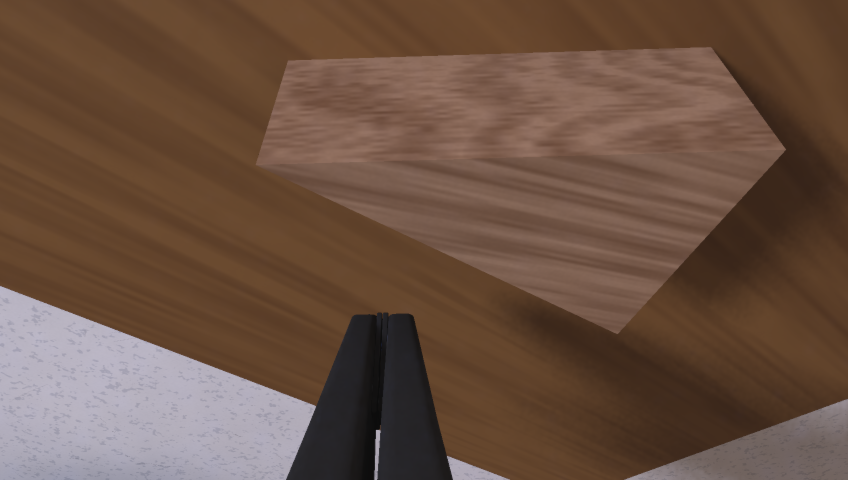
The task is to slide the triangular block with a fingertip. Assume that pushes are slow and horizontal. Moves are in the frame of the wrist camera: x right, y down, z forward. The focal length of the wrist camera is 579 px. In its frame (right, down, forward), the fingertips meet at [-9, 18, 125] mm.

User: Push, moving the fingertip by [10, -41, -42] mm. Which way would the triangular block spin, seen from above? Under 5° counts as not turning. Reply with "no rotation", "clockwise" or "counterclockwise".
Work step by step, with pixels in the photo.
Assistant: The push goes from [383, 322] to [430, 80].
In the photo, it goes mostly up.
The center of mass is at [544, 170]. Projected to the push's height, it's at [554, 211].
The push's line passes left of the center of mass.
Pushing up, left of the center of mass, turns it clockwise.
Answer: clockwise

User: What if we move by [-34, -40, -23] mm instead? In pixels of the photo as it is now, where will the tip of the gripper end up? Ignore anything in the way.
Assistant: [183, 112]
